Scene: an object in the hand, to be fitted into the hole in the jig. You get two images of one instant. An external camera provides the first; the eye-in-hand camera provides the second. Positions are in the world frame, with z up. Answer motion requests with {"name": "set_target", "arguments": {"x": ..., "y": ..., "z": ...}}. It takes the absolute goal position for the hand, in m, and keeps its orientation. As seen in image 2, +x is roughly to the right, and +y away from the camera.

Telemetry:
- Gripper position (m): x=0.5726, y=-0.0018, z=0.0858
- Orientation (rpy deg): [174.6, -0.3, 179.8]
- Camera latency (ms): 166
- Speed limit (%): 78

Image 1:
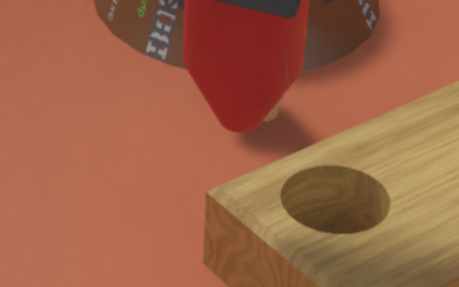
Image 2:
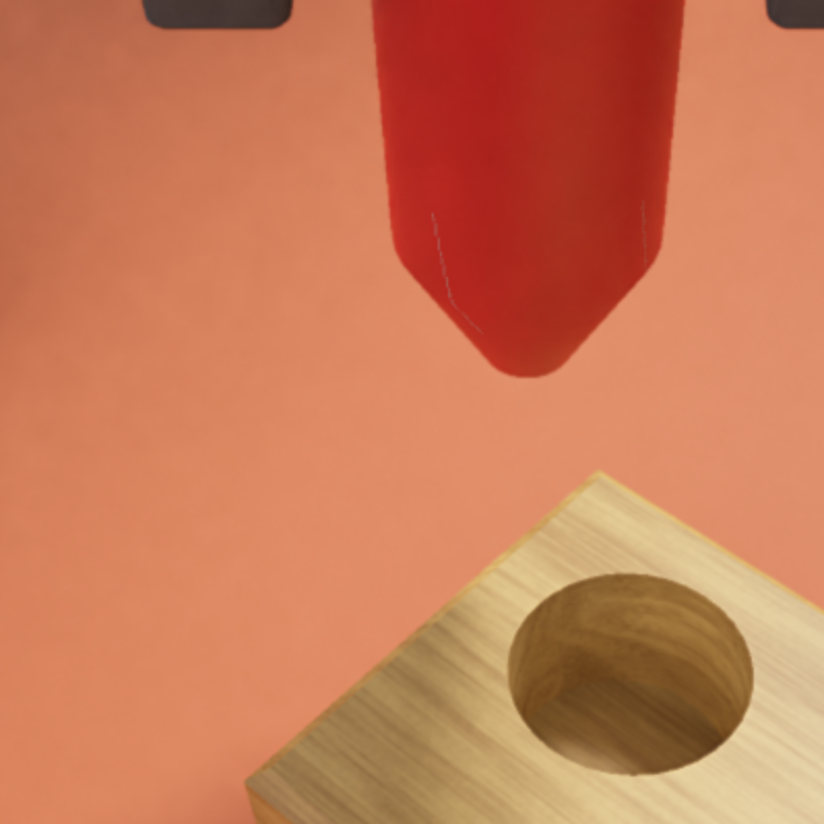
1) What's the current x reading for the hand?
0.5726 m

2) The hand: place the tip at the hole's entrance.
{"name": "set_target", "arguments": {"x": 0.5824, "y": -0.0222, "z": 0.0628}}

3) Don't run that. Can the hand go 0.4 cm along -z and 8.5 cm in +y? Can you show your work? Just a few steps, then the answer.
Now at x=0.5726, y=-0.0018, z=0.0858
Move by x=0.0000, y=0.0850, z=-0.0040
x: 0.5726 + 0.0000 = 0.5726
y: -0.0018 + 0.0850 = 0.0832
z: 0.0858 - 0.0040 = 0.0818
Final answer: {"name": "set_target", "arguments": {"x": 0.5726, "y": 0.0832, "z": 0.0818}}
